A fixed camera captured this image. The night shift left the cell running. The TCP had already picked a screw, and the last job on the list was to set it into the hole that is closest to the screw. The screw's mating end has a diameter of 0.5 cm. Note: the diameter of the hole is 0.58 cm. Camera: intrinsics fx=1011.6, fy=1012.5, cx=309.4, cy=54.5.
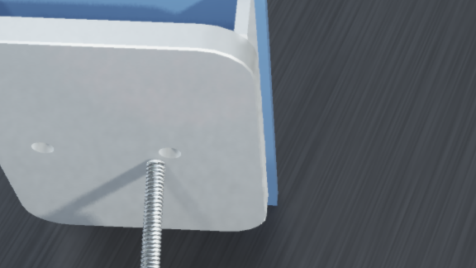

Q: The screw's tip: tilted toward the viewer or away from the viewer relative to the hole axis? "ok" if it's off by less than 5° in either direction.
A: ok
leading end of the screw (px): (156, 163)
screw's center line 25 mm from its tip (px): (150, 253)

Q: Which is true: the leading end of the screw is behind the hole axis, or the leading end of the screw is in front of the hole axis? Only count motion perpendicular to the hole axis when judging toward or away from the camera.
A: behind

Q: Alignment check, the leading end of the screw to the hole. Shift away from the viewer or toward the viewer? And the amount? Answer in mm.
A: toward, 6.2 mm
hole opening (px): (169, 153)
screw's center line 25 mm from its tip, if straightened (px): (143, 251)
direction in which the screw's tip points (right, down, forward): [-0.02, -0.86, 0.50]

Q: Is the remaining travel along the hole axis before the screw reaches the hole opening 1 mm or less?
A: yes
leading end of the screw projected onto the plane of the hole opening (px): (156, 162)

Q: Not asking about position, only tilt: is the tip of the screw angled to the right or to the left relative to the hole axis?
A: left

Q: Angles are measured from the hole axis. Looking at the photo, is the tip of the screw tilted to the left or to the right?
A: To the left.
